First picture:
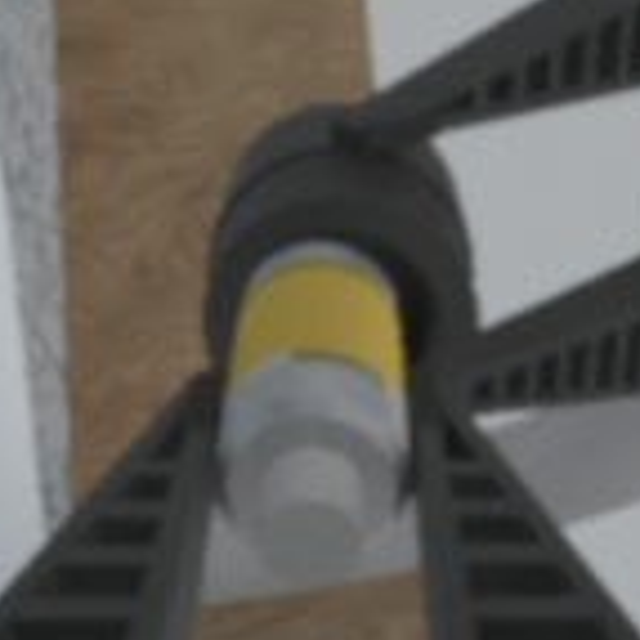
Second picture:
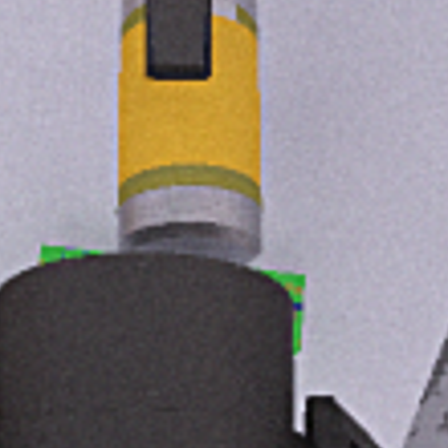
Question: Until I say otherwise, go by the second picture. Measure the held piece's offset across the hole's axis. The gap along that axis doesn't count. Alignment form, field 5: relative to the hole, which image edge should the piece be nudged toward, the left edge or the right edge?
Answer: Left edge
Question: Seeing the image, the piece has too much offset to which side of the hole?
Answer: The right
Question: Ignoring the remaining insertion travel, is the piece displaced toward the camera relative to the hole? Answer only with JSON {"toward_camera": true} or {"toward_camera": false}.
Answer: {"toward_camera": false}
